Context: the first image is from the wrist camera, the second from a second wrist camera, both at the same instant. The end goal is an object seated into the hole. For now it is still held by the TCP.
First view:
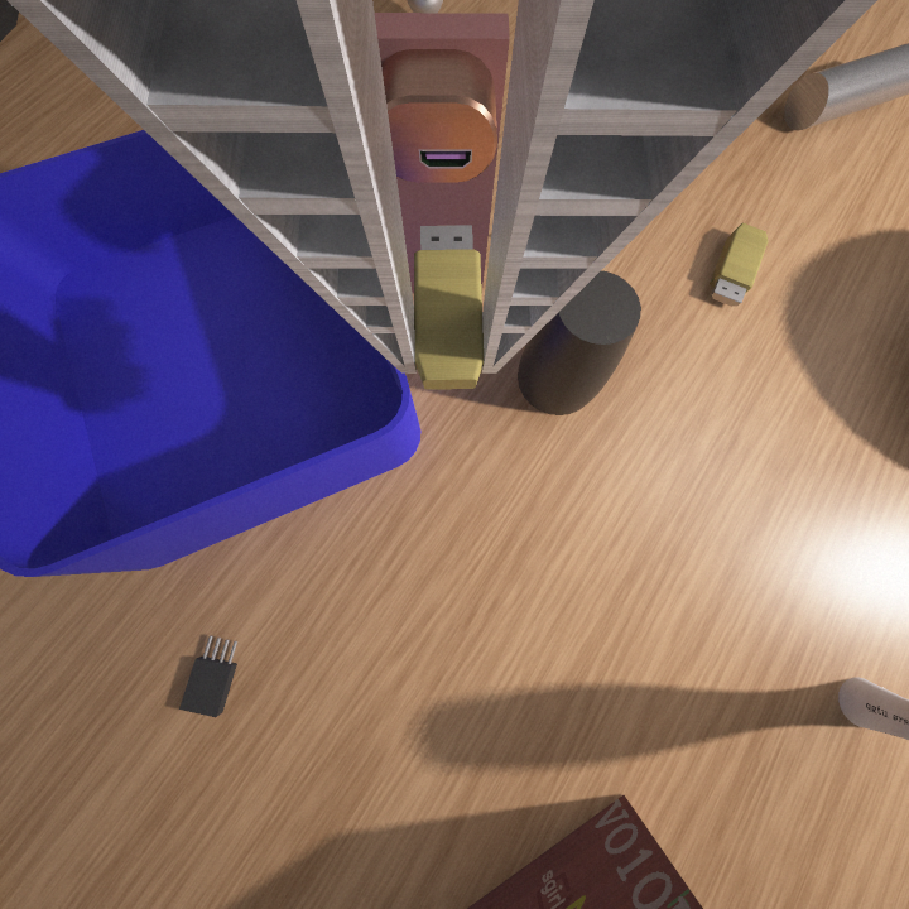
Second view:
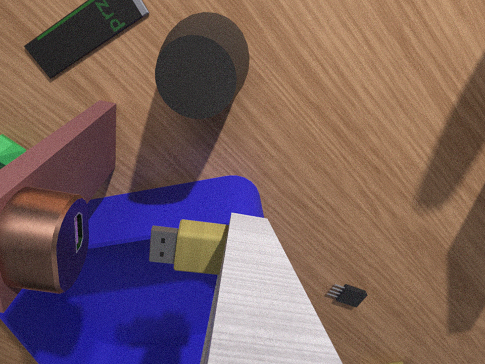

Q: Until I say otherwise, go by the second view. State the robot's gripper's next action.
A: Tilt the object's back end 3 degrees toward the bottom of the picture, pivoting on its leading end. Then guide it straight in.
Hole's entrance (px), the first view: (445, 159)
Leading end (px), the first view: (446, 230)
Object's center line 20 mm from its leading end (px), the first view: (447, 297)
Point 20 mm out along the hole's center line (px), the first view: (446, 216)
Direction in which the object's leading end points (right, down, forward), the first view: [-0.03, -0.98, 0.17]
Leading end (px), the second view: (151, 241)
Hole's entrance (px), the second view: (79, 231)
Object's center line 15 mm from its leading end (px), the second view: (193, 246)
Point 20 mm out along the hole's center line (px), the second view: (137, 240)
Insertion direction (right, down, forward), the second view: [-0.98, -0.18, -0.10]
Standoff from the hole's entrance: 25 mm
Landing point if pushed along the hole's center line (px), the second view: (79, 230)
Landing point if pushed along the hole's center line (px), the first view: (445, 159)

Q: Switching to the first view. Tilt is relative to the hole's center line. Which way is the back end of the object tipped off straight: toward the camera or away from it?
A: The back end is tipped away from the camera.
